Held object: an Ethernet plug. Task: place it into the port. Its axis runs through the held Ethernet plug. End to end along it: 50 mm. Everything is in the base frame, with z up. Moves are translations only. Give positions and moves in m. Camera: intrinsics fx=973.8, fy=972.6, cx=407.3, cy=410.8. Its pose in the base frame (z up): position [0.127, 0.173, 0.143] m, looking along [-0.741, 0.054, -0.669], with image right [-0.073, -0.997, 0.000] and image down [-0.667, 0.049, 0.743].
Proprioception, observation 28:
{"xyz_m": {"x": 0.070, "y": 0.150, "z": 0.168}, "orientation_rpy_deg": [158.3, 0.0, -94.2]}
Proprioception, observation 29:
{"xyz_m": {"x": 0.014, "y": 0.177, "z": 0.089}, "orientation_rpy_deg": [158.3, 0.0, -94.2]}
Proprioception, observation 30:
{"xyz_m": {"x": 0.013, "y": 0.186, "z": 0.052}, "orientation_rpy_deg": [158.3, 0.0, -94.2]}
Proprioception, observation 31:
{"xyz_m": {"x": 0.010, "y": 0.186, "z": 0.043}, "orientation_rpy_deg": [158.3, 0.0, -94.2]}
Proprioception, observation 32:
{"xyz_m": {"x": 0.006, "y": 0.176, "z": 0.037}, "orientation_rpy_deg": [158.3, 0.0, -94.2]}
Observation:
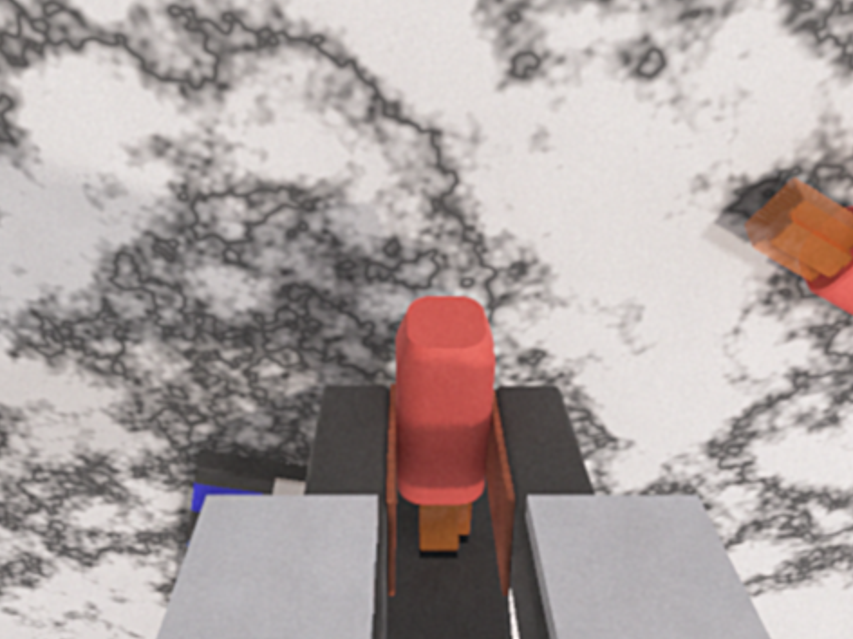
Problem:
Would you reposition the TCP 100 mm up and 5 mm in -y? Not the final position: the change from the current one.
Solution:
{"x": 0.000, "y": -0.005, "z": 0.100}
